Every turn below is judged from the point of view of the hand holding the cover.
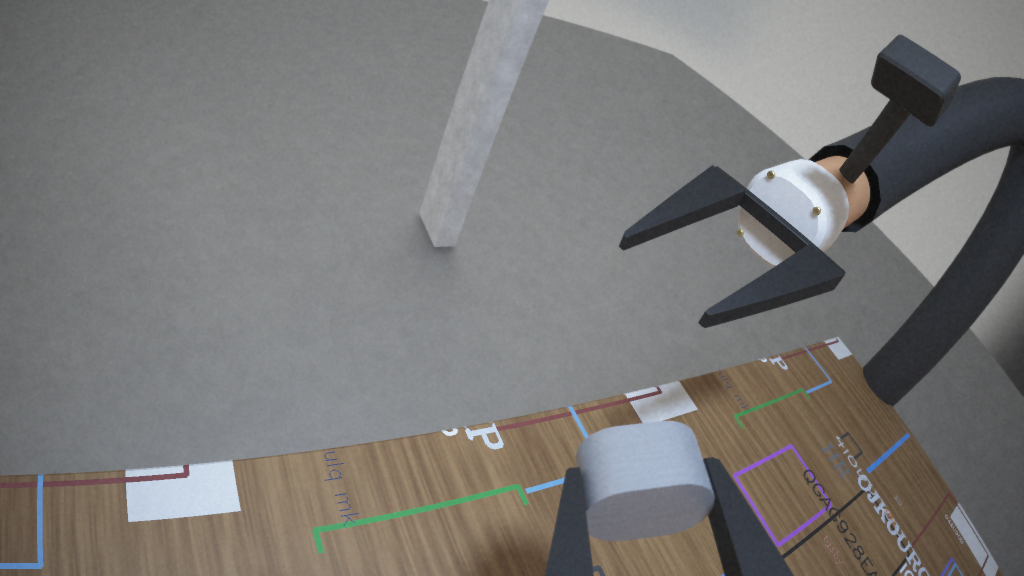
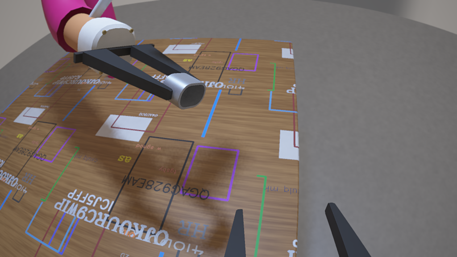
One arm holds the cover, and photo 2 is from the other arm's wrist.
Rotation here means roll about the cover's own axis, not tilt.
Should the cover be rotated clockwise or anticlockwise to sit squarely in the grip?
clockwise
